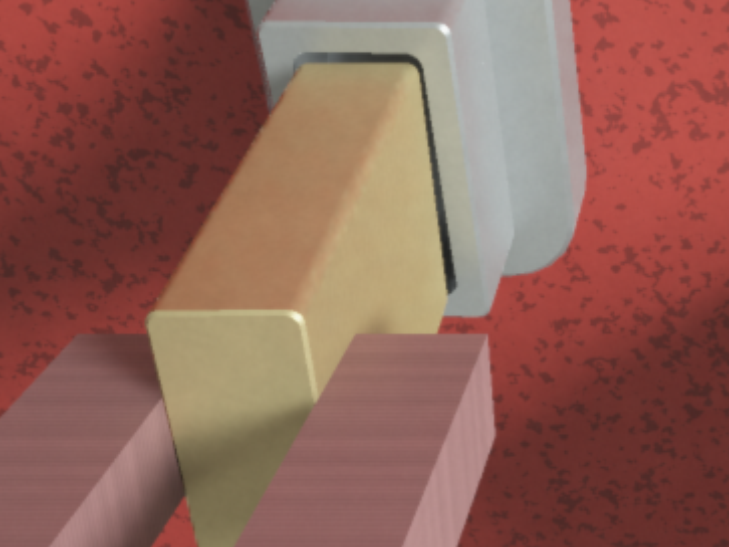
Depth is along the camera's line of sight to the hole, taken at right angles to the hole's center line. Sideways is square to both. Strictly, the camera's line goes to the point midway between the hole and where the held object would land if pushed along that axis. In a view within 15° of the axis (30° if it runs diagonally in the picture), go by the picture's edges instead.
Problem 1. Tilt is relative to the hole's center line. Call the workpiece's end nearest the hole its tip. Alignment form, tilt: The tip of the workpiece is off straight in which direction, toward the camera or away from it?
The tip is off straight by 5° away from the camera.
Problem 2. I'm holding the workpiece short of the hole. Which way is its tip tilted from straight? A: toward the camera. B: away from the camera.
B
